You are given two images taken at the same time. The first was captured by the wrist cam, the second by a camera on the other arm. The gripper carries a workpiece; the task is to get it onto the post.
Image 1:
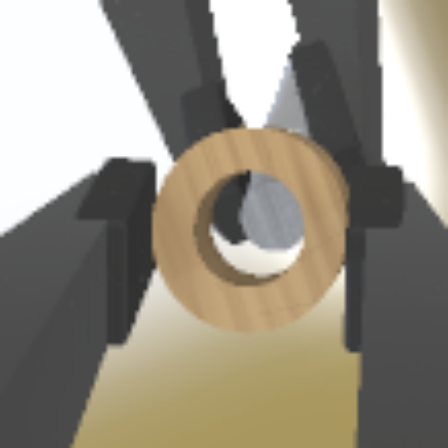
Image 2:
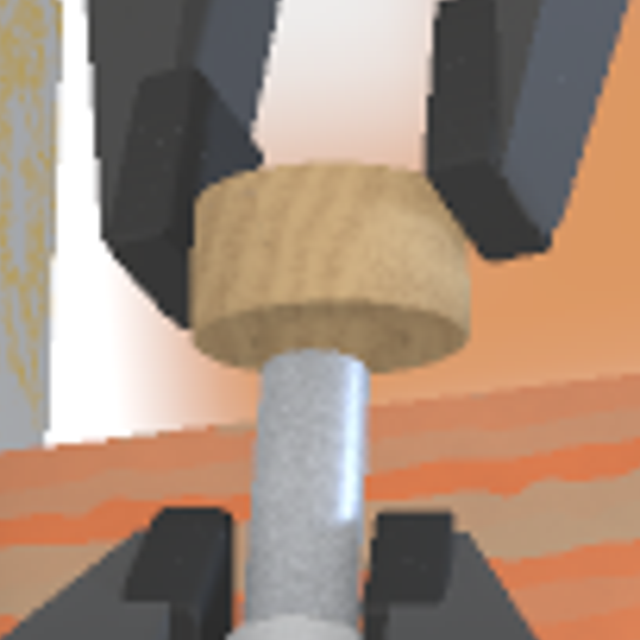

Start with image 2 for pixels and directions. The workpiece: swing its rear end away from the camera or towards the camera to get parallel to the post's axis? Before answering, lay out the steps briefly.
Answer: Leading end at (331,341)
10 mm back along its center line: (331,228)
If it were straight, that would be at (336,239)
The difference has a component of 13.6 px towards the camera
At about 6.1 px/mm, that's 13.6 / 6.1 = 2.2 mm
Its rear end leans asin(2.2 / 10) = 13° that way, so its leading end points away from the camera
=> Away
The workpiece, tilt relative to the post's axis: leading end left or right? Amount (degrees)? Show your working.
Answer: Leading end at (331,341)
10 mm back along its center line: (331,228)
If it were straight, that would be at (336,239)
The difference has a component of 6.6 px left
At about 11.48 px/mm, that's 6.6 / 11.48 = 0.6 mm
Its rear end leans asin(0.6 / 10) = 3° that way, so its leading end points right
=> Right, 3°
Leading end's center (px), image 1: (262,220)
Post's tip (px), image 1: (275,216)
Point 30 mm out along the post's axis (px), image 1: (253,302)
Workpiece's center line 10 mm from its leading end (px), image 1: (250,227)
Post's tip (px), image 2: (315,376)
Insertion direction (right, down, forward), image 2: [-0.01, 0.80, -0.61]
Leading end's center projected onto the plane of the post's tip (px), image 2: (329,371)
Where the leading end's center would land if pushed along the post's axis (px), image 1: (264,214)
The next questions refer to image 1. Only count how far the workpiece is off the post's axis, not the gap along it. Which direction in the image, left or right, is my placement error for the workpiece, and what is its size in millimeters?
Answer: Left, 1.5 mm
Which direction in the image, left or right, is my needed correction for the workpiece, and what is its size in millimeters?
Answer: Right, 1.5 mm
